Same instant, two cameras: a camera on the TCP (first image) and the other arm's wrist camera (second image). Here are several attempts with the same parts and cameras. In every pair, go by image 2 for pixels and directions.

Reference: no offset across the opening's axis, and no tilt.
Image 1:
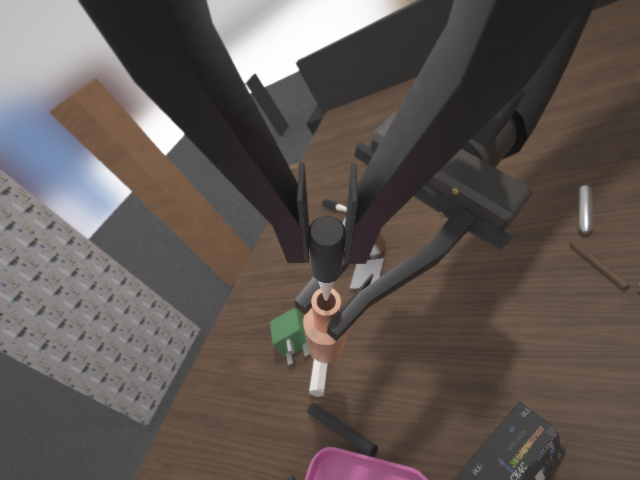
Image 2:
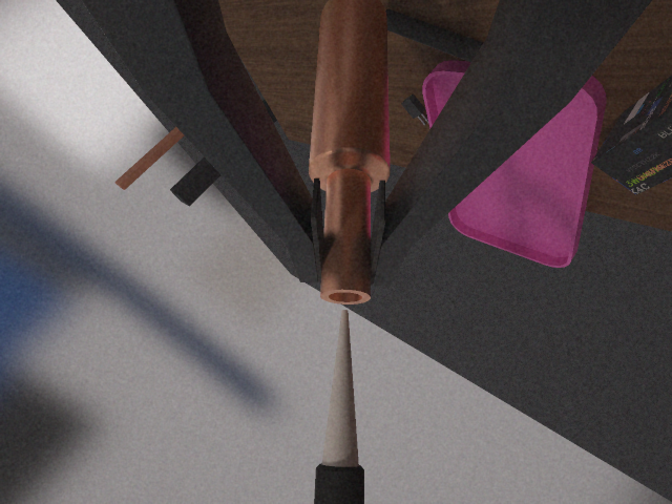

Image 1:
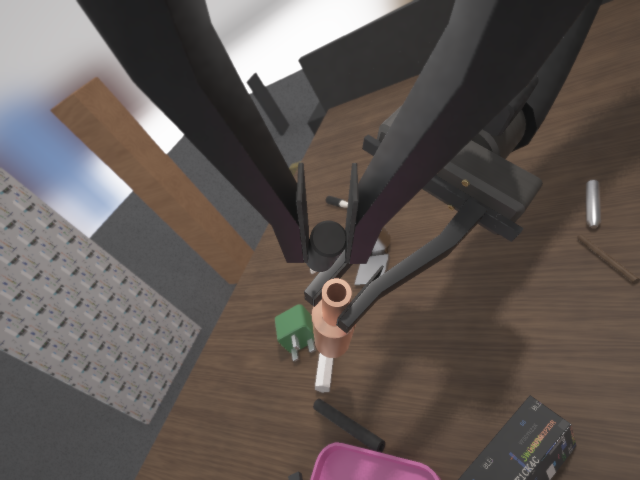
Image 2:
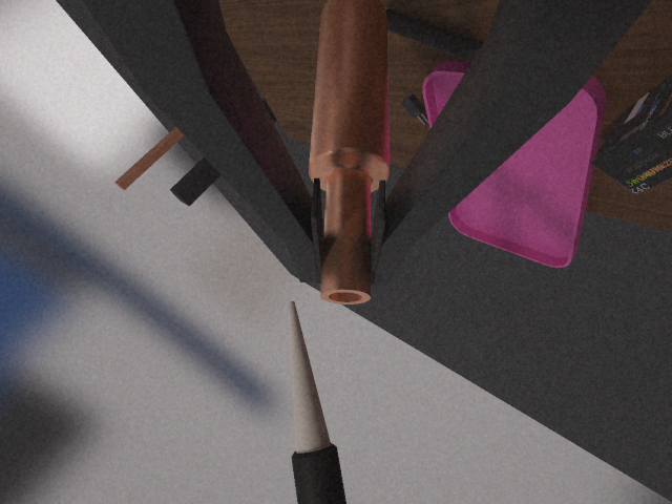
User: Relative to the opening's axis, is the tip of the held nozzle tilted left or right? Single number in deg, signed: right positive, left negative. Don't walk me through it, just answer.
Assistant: -13

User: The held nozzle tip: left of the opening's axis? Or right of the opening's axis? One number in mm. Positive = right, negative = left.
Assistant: -17.9

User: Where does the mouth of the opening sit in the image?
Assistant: [345, 297]

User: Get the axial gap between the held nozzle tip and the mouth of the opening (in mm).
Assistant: 2.2 mm
